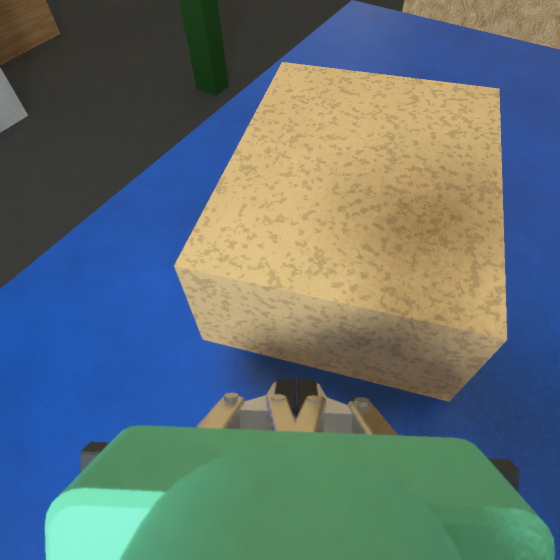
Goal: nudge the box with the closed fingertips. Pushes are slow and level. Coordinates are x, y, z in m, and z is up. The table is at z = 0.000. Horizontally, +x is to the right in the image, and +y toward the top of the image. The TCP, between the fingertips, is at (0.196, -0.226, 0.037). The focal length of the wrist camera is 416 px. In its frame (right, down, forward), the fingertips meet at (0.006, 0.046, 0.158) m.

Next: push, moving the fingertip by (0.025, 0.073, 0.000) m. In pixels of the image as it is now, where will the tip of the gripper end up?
(344, 250)

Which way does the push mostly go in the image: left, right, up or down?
up

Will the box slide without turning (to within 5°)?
Yes
